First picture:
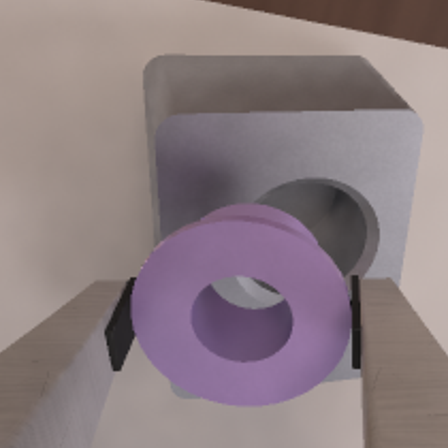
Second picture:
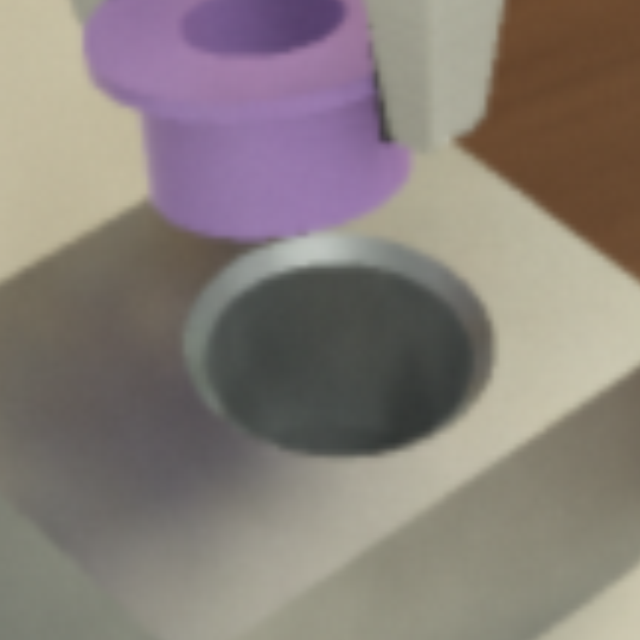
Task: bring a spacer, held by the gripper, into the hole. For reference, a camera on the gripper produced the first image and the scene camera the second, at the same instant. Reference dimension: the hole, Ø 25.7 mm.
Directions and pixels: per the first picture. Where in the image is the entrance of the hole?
[306, 247]
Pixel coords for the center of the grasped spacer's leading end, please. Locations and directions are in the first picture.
[252, 270]
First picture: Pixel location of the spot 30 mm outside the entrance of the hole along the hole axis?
[350, 342]
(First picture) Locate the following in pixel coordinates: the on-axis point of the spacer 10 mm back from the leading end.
[246, 299]
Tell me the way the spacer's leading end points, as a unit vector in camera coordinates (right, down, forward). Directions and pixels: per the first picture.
[-0.01, -0.52, 0.86]
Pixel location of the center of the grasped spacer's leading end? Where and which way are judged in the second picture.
[280, 173]
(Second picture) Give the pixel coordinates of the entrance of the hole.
[340, 342]
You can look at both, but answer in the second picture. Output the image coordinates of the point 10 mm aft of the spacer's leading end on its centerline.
[270, 79]
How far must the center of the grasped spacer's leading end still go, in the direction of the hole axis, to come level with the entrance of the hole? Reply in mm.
11.0 mm
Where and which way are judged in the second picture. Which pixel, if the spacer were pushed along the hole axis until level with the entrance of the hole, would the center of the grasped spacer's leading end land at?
[277, 257]
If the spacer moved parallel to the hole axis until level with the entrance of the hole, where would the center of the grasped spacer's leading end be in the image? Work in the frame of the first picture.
[242, 238]
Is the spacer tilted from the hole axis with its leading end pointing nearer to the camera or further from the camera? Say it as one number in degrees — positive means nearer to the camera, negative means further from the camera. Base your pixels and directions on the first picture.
-9
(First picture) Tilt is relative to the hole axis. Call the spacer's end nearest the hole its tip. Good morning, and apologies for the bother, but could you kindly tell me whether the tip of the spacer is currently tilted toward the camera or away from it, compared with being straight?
Away
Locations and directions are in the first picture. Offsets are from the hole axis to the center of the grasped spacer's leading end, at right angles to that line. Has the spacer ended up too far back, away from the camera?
No
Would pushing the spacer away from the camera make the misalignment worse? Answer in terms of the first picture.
No
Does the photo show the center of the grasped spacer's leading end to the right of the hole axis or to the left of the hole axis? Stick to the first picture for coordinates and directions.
Left
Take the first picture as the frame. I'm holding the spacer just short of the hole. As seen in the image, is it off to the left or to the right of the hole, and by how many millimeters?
To the left, 10.8 mm
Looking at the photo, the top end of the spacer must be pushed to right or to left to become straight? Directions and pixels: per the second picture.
right
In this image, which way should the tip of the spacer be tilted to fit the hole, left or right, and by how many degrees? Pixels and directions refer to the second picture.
Left, 8 degrees
